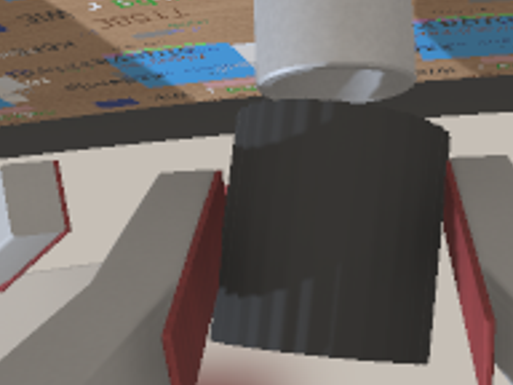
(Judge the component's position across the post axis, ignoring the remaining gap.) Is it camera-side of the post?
Yes.
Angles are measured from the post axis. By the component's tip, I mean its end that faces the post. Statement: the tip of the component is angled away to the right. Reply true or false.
true
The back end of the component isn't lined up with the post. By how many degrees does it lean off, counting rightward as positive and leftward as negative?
-9°
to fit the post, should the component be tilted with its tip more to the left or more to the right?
left
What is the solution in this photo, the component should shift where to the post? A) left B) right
A
